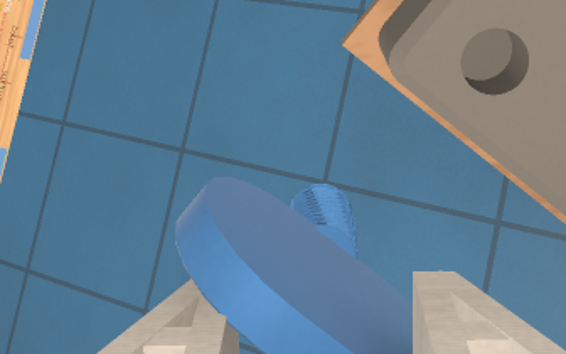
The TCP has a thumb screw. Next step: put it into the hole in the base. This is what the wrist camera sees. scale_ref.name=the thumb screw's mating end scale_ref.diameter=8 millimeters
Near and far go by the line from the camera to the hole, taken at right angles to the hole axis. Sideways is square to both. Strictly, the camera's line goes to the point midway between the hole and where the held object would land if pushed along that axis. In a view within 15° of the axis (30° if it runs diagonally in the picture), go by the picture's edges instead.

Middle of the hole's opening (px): [494, 61]
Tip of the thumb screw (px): [320, 213]
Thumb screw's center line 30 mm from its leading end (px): [323, 333]
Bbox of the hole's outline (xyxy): [460, 28, 529, 95]
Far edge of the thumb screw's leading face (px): [333, 241]
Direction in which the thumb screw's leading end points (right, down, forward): [0.02, -0.19, 0.98]
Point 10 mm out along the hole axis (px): [512, 76]
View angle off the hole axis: 16°
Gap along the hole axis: 11.6 mm
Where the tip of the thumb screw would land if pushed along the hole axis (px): [320, 183]
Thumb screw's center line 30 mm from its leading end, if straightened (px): [323, 332]
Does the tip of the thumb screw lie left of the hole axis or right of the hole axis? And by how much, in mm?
Left, 27.6 mm
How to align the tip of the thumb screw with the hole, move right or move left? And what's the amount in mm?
Right, 27.6 mm
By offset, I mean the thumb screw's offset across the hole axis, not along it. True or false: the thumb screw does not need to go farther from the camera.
True
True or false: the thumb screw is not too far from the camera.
False
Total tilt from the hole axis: 0°
